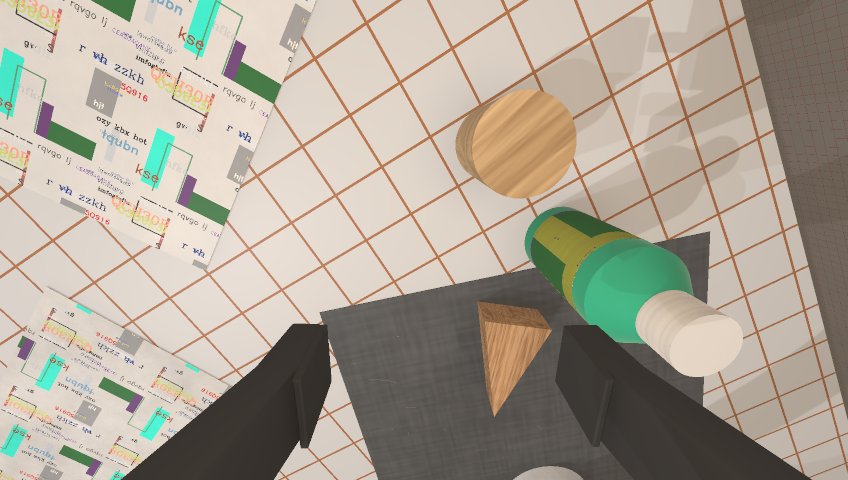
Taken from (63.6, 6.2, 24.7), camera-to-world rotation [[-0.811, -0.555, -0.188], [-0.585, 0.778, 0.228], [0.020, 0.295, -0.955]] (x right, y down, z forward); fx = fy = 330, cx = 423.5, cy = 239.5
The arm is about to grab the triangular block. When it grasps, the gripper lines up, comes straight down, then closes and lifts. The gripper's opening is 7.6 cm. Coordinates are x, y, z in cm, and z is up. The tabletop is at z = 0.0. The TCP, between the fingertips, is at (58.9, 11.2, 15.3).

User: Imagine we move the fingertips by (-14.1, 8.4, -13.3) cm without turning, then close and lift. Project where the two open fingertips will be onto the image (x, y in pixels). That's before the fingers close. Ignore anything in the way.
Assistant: (460, 405) and (548, 405)

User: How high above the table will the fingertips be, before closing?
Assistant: 2.0 cm

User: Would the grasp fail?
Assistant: No.

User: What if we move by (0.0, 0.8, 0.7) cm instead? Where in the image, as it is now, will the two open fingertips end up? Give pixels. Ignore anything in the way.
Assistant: (310, 385) and (551, 385)

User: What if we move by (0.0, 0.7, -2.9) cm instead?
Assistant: (338, 322) and (520, 322)
